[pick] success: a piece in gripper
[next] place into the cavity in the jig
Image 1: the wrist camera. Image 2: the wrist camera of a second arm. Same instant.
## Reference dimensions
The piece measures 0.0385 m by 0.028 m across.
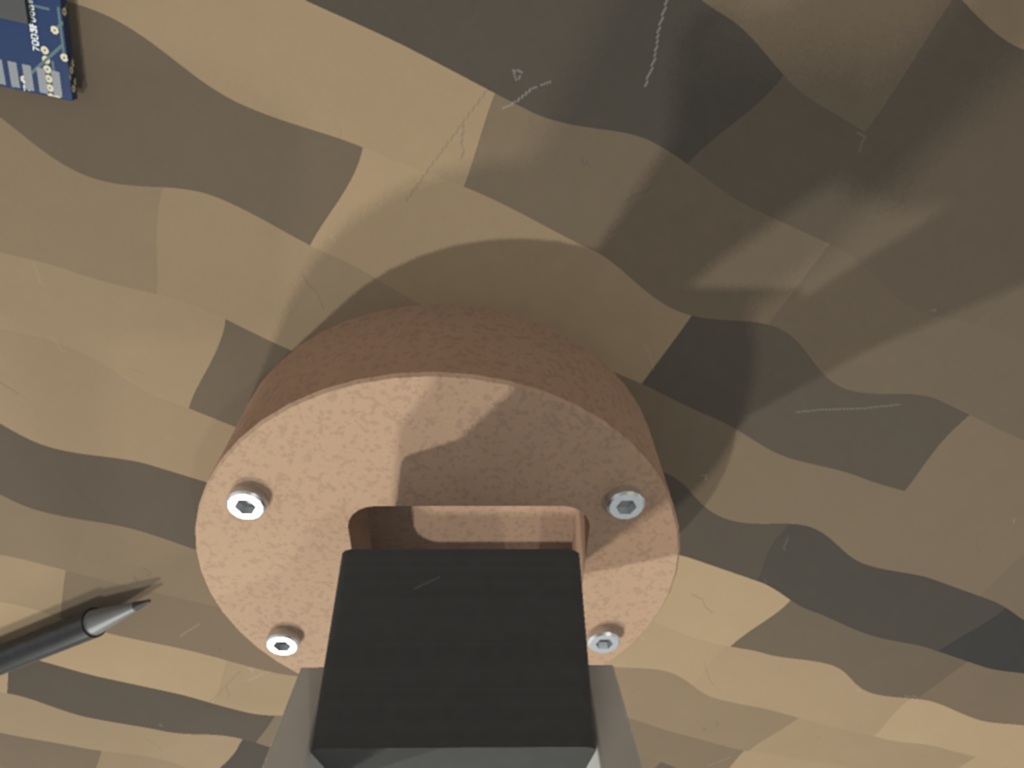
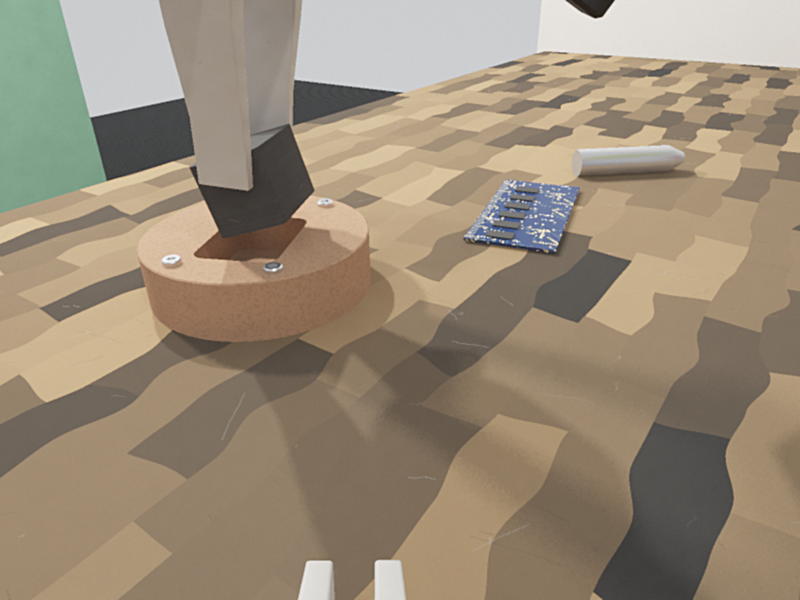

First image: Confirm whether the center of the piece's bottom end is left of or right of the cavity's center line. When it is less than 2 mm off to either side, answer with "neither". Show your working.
Leading end at [463, 584], cavity at [470, 570]
Gap along the axis ≈ 10.4 mm
Pushed straight in, it lands at [465, 540]
Its miss has a component of 6.1 px left
Scale that way ≈ 5.21 px/mm
Offset = 6.1 / 5.21 = 1.2 mm
Answer: neither
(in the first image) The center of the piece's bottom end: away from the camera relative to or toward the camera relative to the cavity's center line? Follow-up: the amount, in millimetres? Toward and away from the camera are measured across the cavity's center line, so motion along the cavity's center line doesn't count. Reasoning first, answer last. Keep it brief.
The first image: leading end at [463, 584], cavity at [470, 570]
The second image: leading end at [270, 213], cavity at [253, 236]
Let g be the gap along the axis, d the offset away from the first image's camera, and s the offset to the right in the first image
s ≈ -1.2 mm
In the first image it looks 2.5 mm out along the axis: 0.76 g + 0.65 d = 2.5
In the second image it looks 7.9 mm across the axis (right is positive): -0.89 d - 0.46 s = 7.9
Solving: g = 10.4 mm, d = -8.3 mm
Answer: Toward, 8.3 mm
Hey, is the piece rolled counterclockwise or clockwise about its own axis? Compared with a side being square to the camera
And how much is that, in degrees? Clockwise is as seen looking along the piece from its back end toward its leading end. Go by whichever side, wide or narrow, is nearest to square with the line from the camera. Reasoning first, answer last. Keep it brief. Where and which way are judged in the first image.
Across its leading end, its midline runs from [352, 584] to [572, 584]
Square to the camera, that would run from [352, 582] to [572, 586]
So it's rolled about 2° counterclockwise
Answer: Counterclockwise, 2 degrees
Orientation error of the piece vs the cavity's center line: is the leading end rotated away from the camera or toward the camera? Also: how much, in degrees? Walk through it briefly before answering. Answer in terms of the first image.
If it were straight, the piece would be seen about 50° from end-on
It's seen about 67° from end-on
Its back end leans 67 - 50 = 17° away from the camera, so its leading end points toward the camera
Answer: Toward, 17 degrees
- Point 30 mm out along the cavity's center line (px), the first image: [465, 720]
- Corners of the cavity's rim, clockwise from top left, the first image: [344, 506], [592, 506], [577, 625], [363, 626]
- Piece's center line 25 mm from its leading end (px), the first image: [457, 743]
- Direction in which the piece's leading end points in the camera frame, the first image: [-0.01, -0.76, 0.65]
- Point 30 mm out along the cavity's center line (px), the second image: [243, 164]
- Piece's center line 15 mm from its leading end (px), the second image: [255, 177]
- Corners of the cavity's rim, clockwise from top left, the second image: [188, 257], [236, 214], [310, 218], [274, 263]
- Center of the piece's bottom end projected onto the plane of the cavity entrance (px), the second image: [273, 237]
